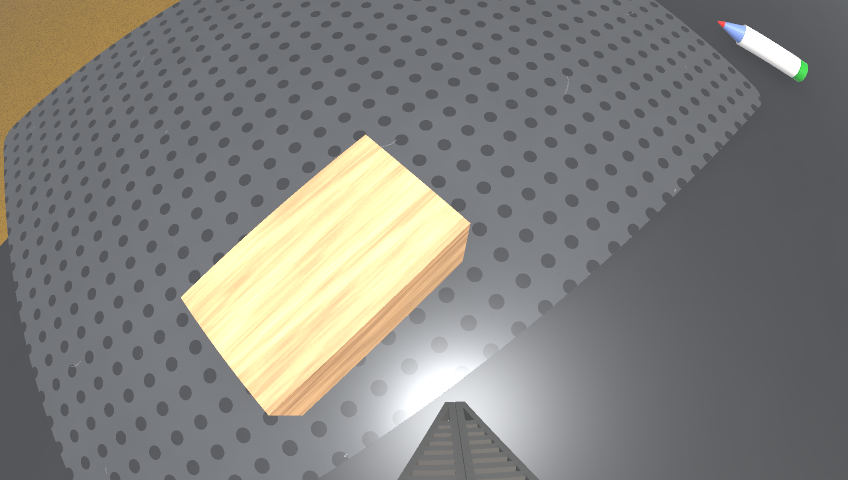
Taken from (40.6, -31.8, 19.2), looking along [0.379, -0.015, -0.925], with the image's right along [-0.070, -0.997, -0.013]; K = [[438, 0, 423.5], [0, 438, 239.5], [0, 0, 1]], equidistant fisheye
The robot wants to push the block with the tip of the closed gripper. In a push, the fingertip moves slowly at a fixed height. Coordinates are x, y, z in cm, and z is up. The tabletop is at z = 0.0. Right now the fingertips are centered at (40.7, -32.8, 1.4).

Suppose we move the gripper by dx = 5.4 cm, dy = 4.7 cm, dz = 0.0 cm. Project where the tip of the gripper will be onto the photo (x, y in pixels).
(334, 285)

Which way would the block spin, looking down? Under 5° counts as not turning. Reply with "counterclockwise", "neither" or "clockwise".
neither

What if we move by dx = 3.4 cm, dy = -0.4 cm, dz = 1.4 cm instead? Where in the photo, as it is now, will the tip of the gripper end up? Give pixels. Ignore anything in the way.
(458, 315)
